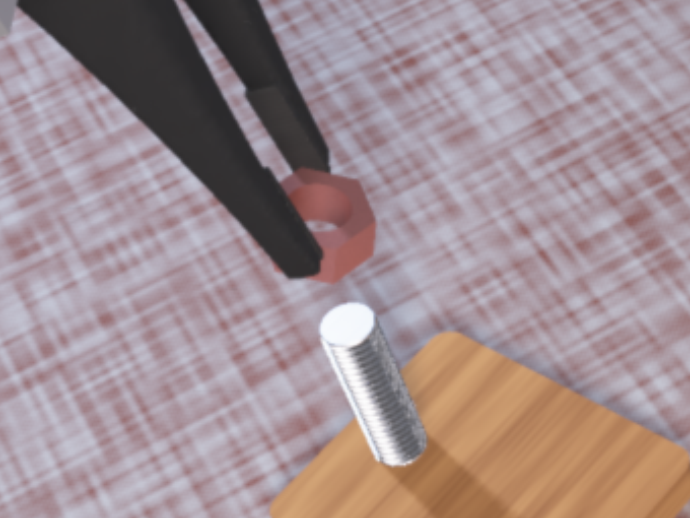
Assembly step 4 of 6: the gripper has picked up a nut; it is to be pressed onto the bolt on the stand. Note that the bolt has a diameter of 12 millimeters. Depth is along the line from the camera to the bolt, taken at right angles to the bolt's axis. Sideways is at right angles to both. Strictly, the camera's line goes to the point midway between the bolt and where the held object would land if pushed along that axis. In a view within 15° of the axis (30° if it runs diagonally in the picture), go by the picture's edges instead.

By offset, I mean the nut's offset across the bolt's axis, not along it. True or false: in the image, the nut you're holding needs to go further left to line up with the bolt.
True
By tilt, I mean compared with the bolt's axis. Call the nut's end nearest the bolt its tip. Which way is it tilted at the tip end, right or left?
left
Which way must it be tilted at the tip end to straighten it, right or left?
right
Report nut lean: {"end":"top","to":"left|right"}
{"end":"top","to":"right"}
